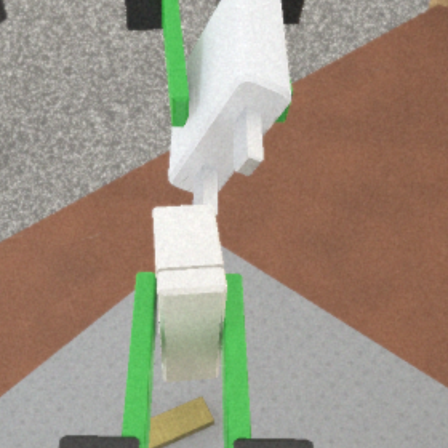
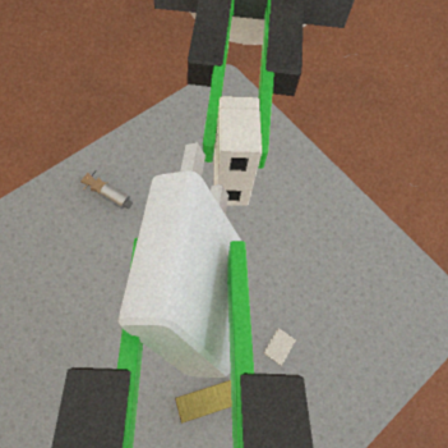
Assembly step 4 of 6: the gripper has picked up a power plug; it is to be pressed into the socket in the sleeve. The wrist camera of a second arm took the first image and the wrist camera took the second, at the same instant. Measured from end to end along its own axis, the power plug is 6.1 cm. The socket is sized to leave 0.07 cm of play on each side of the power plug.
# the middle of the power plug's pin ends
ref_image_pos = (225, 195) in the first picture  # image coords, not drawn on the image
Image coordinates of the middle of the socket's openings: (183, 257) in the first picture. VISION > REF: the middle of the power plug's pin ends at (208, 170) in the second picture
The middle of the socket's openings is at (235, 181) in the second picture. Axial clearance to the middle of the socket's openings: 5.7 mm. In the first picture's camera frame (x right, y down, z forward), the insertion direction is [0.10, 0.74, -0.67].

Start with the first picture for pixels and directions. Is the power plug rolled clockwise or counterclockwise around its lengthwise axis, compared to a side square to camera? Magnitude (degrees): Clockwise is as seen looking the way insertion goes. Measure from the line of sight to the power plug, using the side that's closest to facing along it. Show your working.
Across its tip, its midline runs from (218, 192) to (232, 197)
Square to the camera, that would run from (217, 195) to (233, 194)
So it's rolled about 28° counterclockwise
=> counterclockwise, 28 degrees
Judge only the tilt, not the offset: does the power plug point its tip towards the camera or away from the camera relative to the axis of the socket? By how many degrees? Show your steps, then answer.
Tip at (225, 195)
50 mm back along its center line: (224, 63)
If it were straight, that would be at (202, 75)
The difference has a component of 9.8 px towards the camera
At about 2.94 px/mm, that's 9.8 / 2.94 = 3.3 mm
Its tail end leans asin(3.3 / 50) = 4° that way, so its tip points away from the camera
=> away, 4 degrees
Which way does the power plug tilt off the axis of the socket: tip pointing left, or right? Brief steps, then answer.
Tip at (225, 195)
50 mm back along its center line: (224, 63)
If it were straight, that would be at (202, 75)
The difference has a component of 22.7 px right
At about 3.43 px/mm, that's 22.7 / 3.43 = 6.6 mm
Its tail end leans asin(6.6 / 50) = 8° that way, so its tip points left
=> left
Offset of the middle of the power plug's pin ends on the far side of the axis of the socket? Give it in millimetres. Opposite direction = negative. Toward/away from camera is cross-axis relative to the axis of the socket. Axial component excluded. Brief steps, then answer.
The first picture: tip at (225, 195), socket at (183, 257)
The second picture: tip at (208, 170), socket at (235, 181)
Let g be the gap along the axis, d the offset away from the first picture's camera, and s the offset to the right in the first picture
s ≈ 12.5 mm
In the first picture it looks 13.8 mm out along the axis: 0.78 g - 0.63 d + 0.03 s = 13.8
In the second picture it looks -3.8 mm out along the axis: 0.85 g + 0.51 d - 0.12 s = -3.8
Solving: g = 5.8 mm, d = -14.1 mm
=> -14.1
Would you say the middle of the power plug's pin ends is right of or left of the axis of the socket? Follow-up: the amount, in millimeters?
right, 12.5 mm
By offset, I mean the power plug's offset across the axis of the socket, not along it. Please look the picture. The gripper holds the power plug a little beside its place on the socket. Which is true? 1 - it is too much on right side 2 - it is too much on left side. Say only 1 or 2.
1
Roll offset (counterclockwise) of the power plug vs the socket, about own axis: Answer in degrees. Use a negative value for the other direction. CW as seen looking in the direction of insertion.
25
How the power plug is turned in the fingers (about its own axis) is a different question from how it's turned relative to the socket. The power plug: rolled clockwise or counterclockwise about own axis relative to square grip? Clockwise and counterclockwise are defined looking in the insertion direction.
counterclockwise
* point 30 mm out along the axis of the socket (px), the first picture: (174, 176)
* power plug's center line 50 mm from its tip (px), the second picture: (184, 314)
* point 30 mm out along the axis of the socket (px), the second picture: (237, 257)
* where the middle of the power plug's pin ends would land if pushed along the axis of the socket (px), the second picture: (208, 155)
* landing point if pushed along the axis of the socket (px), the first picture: (228, 212)
